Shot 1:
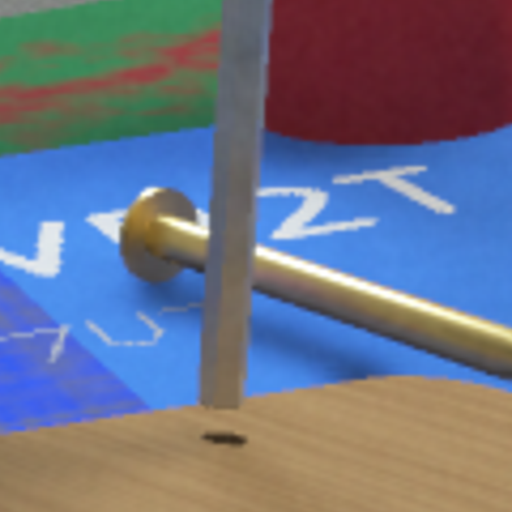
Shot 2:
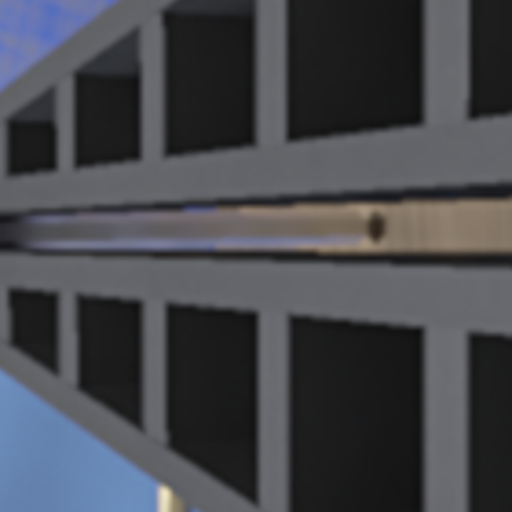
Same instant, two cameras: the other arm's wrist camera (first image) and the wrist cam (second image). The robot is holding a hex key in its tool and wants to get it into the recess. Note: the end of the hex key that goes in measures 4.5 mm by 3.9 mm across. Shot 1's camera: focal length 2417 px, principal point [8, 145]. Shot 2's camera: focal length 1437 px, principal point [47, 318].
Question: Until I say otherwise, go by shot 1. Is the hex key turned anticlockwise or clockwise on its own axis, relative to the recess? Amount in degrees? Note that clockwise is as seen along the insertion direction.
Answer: Hard to tell from this view: probably between 22° clockwise and 9° anticlockwise. I'd look again from closer, or from another side.
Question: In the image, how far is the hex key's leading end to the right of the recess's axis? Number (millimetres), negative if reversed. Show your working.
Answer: Tip at [220, 405], recess at [224, 438]
Gap along the axis ≈ 3.3 mm
Pushed straight in, it lands at [217, 439]
Its miss has a component of 7.0 px to the left
Scale that way ≈ 10.95 px/mm
Offset = 7.0 / 10.95 = 0.6 mm
So: -0.6
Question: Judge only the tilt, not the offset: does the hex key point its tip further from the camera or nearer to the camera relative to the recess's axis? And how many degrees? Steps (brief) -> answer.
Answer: If it were straight, the hex key would be seen about 76° from end-on
It's seen about 75° from end-on
Its tail end leans 76 - 75 = 1° nearer to the camera, so its tip points further from the camera
So: Further, 1°
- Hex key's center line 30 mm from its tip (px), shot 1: [242, 80]
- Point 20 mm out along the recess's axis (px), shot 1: [245, 224]
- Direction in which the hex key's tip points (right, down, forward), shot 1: [-0.05, 0.98, 0.17]
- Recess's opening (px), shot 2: [376, 227]
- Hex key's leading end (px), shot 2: [359, 227]
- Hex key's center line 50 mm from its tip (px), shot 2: [7, 232]
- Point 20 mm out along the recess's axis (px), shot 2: [244, 229]
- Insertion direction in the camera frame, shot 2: [0.92, -0.04, 0.38]
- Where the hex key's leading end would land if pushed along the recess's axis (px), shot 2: [379, 227]
